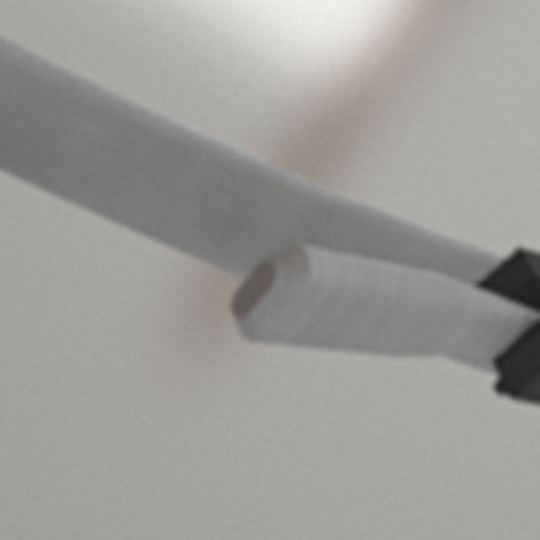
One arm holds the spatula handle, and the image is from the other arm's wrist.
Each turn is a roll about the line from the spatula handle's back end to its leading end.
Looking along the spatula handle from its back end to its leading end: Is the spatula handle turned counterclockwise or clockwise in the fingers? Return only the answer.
Clockwise
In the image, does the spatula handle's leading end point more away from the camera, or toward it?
Toward
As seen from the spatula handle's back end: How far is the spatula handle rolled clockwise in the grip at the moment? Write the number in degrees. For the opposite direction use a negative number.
7
